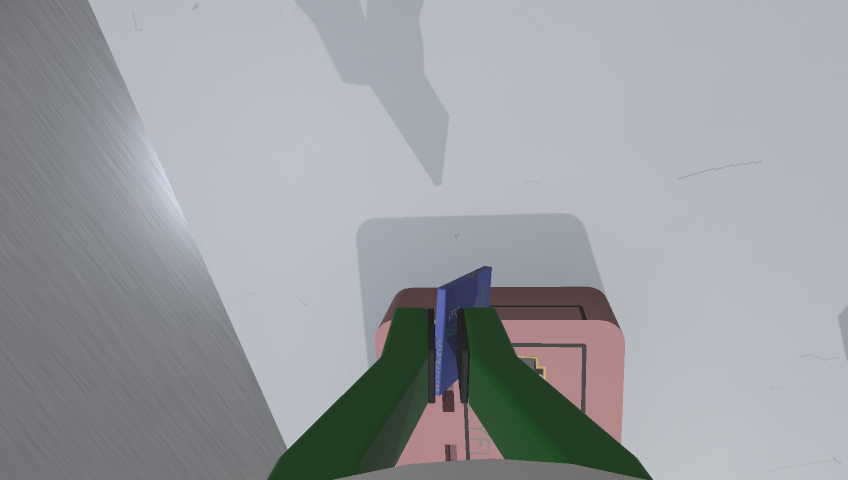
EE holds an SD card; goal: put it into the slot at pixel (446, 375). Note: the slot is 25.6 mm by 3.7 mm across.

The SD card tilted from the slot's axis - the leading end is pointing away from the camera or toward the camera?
Away
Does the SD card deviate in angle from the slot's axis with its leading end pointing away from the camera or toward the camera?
Away
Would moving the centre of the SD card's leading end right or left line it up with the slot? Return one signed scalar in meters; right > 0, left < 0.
-0.0079
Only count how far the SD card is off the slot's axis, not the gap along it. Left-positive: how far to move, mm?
7.9 mm
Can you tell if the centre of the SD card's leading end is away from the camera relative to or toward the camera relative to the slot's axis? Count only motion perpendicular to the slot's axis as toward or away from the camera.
Toward
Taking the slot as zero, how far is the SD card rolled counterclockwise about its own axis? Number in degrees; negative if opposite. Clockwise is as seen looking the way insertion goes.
-4.4
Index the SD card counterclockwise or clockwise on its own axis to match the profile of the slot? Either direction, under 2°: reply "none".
Counterclockwise
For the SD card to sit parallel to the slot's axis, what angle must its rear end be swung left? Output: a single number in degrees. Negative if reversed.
-17.6
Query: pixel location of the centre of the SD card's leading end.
(485, 310)
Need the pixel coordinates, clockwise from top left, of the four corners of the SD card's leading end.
(484, 265), (492, 266), (485, 353), (478, 352)
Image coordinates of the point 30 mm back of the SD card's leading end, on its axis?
(441, 340)
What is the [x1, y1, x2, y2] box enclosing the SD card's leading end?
[478, 265, 492, 353]
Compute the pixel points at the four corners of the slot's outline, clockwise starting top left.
(438, 336), (450, 336), (454, 412), (442, 411)
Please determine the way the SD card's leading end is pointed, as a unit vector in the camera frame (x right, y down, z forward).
[0.42, -0.11, 0.90]
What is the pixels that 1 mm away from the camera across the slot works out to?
2.9
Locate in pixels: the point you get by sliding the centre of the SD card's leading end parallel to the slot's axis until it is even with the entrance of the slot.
(486, 293)
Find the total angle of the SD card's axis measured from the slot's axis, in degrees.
18.6°
